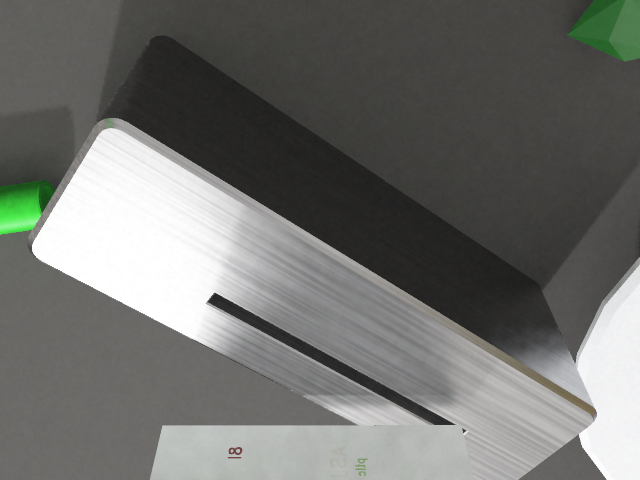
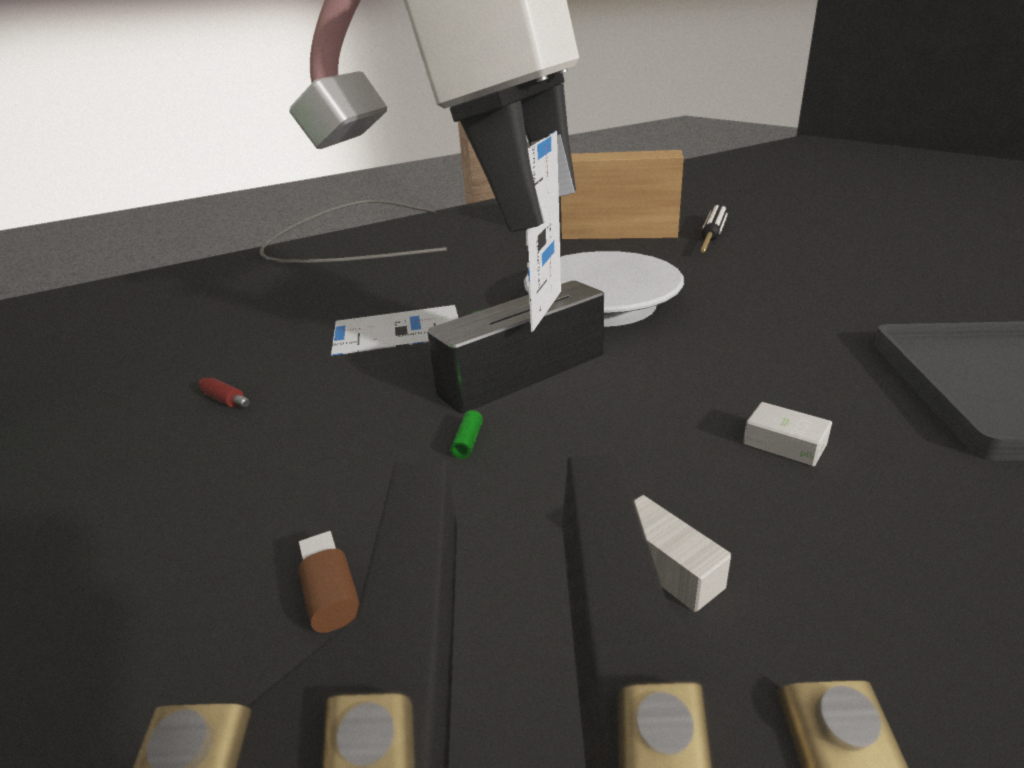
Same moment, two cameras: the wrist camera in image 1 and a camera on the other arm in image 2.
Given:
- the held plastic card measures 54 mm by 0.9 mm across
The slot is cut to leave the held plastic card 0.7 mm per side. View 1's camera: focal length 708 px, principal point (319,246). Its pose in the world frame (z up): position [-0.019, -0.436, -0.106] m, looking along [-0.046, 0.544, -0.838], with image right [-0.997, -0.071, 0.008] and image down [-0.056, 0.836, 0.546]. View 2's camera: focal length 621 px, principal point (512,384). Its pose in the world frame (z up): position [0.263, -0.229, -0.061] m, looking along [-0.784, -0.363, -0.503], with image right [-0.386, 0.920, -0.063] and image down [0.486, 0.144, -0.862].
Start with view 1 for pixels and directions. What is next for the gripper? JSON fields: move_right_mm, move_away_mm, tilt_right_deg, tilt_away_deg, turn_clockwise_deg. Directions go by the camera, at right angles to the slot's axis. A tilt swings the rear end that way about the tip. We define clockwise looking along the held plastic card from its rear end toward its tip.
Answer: {"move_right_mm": 6.3, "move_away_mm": -10.5, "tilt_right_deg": 0, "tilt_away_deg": 0, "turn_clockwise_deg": 36}

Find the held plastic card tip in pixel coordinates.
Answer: (312,426)

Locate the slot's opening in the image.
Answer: (346,372)

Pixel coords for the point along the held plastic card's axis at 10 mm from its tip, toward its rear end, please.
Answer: (312,471)

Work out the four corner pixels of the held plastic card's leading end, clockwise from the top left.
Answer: (170,424), (453,424), (452,427), (170,428)

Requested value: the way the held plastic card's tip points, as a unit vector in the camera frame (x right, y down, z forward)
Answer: [-0.01, -0.55, 0.84]

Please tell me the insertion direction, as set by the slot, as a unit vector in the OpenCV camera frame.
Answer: [-0.01, -0.55, 0.84]

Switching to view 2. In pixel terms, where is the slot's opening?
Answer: (531,309)

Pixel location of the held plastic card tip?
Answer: (547,310)

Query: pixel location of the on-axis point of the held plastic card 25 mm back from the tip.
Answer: (545,265)

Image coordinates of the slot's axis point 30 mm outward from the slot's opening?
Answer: (528,256)

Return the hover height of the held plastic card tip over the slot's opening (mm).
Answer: 2.8

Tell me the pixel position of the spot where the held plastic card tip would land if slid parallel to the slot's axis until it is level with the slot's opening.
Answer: (547,315)

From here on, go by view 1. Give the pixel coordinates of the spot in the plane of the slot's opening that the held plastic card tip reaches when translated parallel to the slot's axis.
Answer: (312,414)
